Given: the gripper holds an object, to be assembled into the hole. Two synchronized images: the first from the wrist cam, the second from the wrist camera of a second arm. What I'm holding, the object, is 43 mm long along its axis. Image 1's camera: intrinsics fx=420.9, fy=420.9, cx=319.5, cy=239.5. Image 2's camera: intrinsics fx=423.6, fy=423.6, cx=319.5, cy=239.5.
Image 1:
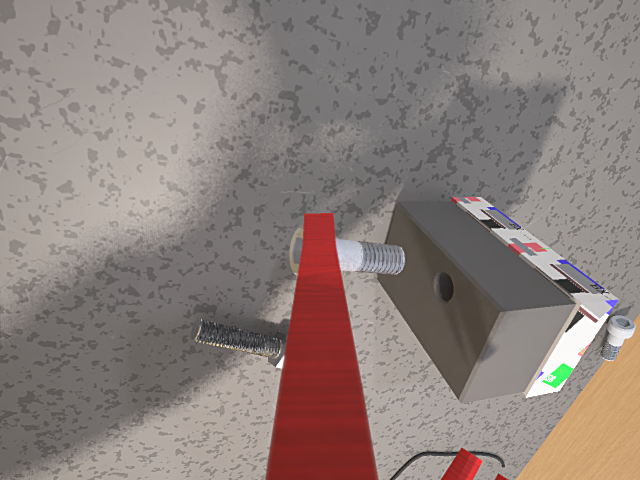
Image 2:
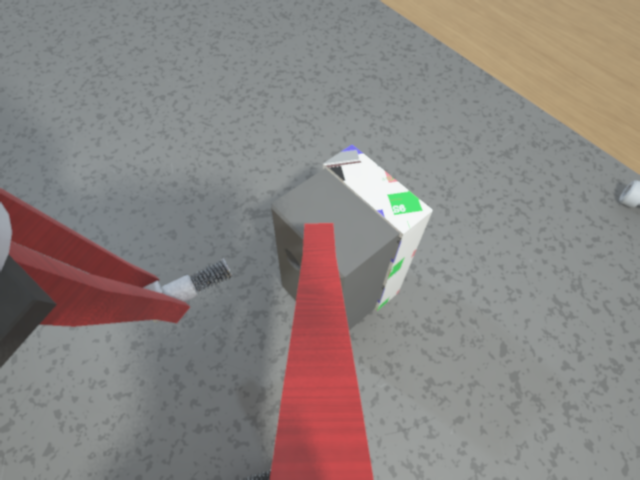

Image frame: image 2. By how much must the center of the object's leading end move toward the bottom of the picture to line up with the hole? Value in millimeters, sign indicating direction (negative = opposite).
15.7
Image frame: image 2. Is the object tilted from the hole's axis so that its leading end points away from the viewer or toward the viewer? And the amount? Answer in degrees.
toward, 3°
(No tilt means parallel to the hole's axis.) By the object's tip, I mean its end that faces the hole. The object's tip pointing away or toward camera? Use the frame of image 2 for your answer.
toward
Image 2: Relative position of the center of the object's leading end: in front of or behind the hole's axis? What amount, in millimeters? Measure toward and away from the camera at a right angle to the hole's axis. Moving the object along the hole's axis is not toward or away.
behind, 6.5 mm
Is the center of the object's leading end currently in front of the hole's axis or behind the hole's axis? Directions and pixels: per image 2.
behind
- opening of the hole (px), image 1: [443, 287]
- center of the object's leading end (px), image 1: [396, 260]
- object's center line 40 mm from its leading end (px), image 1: [305, 251]
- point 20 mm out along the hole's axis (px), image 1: [403, 290]
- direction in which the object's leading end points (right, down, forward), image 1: [0.90, 0.10, 0.43]
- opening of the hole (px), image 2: [291, 259]
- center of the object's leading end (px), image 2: [227, 268]
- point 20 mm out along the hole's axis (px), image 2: [261, 281]
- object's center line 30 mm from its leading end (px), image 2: [172, 294]
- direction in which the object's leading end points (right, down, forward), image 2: [0.85, -0.42, 0.31]
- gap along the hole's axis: 28.7 mm
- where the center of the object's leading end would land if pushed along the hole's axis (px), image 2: [271, 237]
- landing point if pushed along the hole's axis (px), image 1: [456, 256]
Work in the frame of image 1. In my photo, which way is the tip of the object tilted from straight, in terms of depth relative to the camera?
Away from the camera
